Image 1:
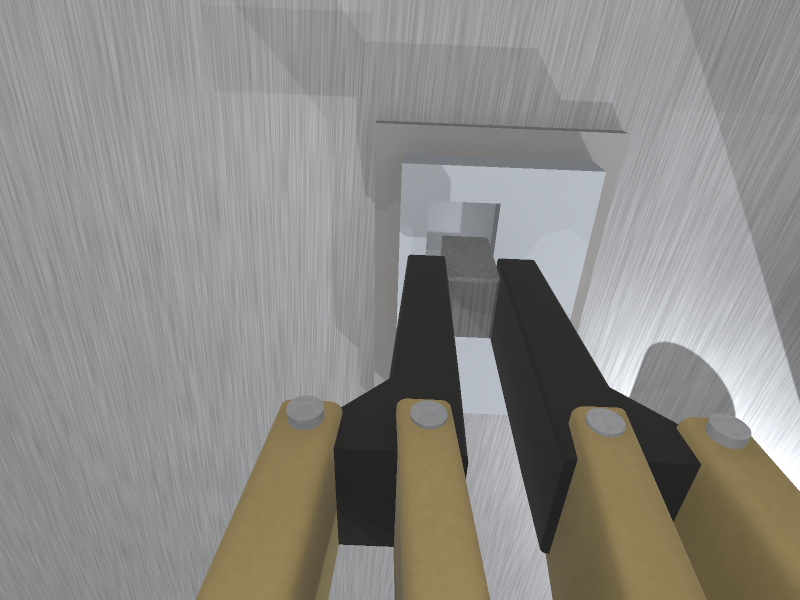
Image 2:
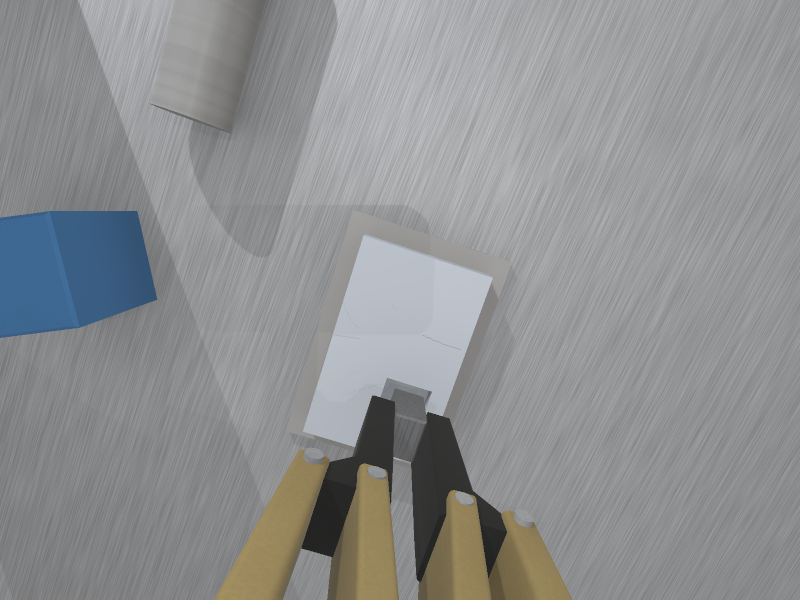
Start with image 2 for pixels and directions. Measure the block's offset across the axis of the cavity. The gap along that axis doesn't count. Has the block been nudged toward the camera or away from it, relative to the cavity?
Toward it
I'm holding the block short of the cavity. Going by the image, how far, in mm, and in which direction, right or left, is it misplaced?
0.9 mm, right
